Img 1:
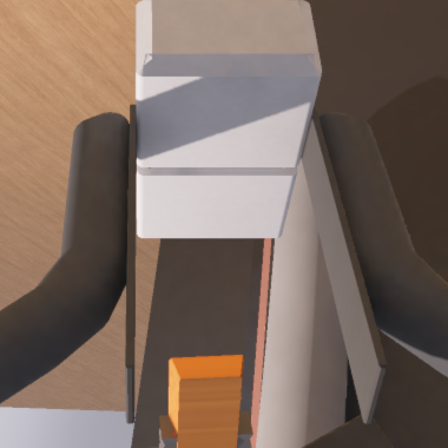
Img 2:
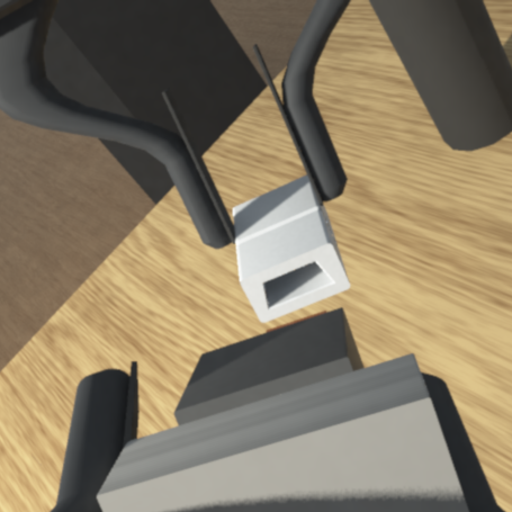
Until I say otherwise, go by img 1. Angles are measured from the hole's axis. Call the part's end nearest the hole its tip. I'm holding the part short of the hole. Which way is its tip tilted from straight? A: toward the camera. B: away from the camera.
B

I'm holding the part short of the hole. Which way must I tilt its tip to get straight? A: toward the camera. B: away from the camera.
A

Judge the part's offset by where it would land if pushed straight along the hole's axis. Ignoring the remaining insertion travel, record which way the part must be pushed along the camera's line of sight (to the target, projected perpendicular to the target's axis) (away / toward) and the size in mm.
Away, 8 mm

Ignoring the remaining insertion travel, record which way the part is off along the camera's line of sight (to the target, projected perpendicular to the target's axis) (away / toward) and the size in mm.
Toward, 8 mm

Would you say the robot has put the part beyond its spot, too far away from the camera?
No

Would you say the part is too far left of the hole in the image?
No

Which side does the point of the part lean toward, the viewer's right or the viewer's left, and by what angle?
The viewer's left, 3°
